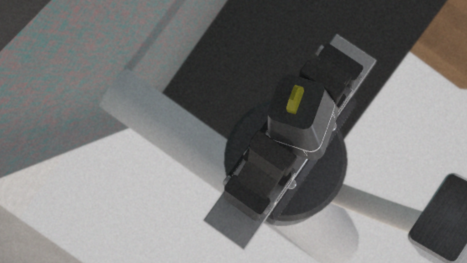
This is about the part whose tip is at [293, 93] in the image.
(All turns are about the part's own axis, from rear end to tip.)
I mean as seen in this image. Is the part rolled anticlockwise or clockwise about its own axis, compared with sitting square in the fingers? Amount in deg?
anticlockwise, 15°
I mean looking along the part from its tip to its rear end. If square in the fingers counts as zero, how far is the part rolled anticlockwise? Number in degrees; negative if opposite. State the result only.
15
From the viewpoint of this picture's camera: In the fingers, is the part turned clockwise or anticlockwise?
anticlockwise
